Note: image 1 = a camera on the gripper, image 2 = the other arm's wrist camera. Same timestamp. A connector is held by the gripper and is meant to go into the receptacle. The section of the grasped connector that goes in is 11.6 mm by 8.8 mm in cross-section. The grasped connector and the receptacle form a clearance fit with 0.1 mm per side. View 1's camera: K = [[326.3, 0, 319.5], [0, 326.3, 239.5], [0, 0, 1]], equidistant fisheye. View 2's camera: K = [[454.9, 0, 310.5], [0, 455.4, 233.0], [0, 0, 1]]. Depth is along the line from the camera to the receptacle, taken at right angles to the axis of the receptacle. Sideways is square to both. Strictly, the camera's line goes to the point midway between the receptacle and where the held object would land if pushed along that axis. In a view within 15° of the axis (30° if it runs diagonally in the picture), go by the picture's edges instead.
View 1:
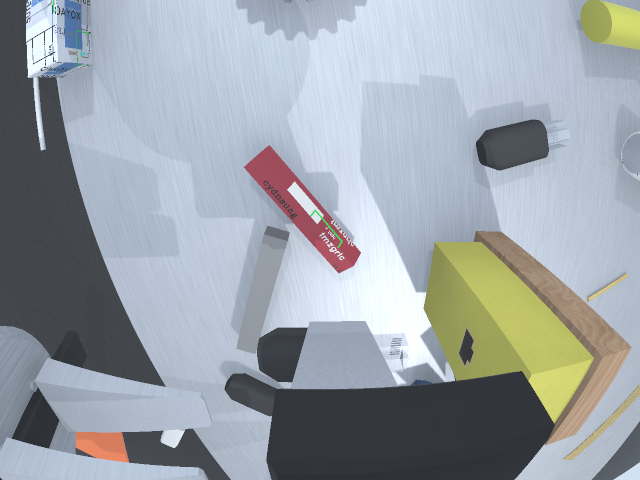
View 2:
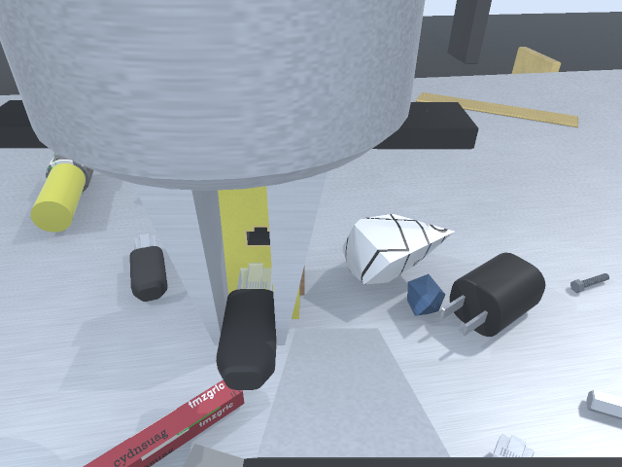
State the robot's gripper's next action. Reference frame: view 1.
It's lined up and straight, so push it straight in.
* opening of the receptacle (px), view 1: [466, 347]
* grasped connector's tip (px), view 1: [404, 352]
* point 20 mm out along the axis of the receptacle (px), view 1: [412, 352]
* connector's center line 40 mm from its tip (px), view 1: [282, 355]
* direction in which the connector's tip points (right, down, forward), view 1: [1.00, 0.00, 0.01]
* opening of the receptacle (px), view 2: [261, 238]
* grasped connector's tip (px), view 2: [256, 274]
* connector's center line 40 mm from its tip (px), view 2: [246, 360]
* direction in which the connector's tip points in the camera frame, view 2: [-0.02, -0.58, 0.81]
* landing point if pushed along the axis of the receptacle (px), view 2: [261, 238]
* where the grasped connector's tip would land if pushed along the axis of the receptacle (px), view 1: [466, 347]
